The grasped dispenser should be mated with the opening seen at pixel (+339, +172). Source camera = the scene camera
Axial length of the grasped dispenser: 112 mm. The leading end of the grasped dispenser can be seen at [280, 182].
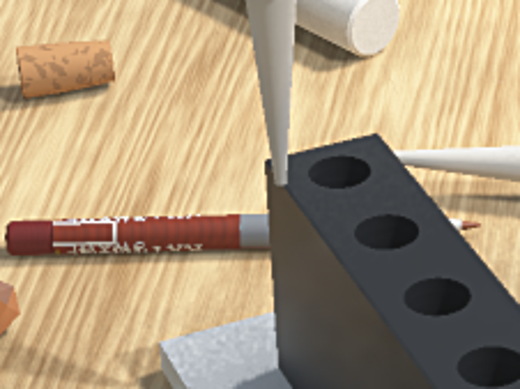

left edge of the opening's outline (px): [308, 173]
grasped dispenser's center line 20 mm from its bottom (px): [276, 97]
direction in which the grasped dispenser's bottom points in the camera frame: [-0.01, 0.88, 0.48]
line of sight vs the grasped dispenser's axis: 59 deg
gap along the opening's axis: 1 mm
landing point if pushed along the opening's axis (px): [280, 187]
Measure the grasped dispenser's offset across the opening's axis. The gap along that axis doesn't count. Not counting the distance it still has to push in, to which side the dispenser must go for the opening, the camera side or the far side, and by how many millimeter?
To the far side, 5 mm.
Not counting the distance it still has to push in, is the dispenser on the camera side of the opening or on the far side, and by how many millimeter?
On the camera side, 5 mm.
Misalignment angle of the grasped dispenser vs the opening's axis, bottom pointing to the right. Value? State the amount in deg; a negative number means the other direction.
-1
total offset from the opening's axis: 13 mm
